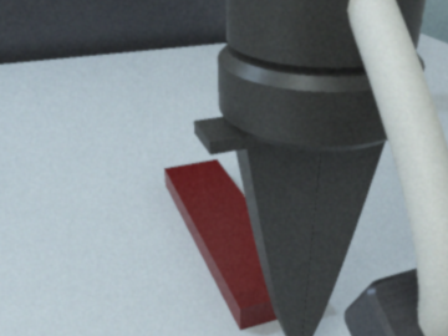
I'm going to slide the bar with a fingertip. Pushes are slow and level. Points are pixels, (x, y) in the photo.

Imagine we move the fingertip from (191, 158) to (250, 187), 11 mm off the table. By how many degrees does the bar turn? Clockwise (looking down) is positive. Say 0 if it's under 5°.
16
